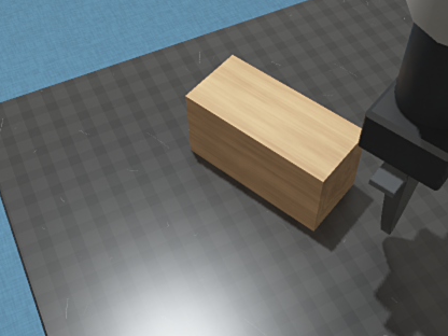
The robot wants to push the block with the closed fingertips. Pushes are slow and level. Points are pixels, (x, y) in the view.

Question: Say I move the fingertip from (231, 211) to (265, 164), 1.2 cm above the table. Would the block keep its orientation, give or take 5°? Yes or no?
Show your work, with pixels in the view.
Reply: In the view, it goes mostly up.
The center of mass is at (272, 141). Projected to the push's height, it's at (271, 158).
The push's line passes through the center of mass.
Pushing up, through the center of mass, slides it with almost no turn.
Answer: Yes
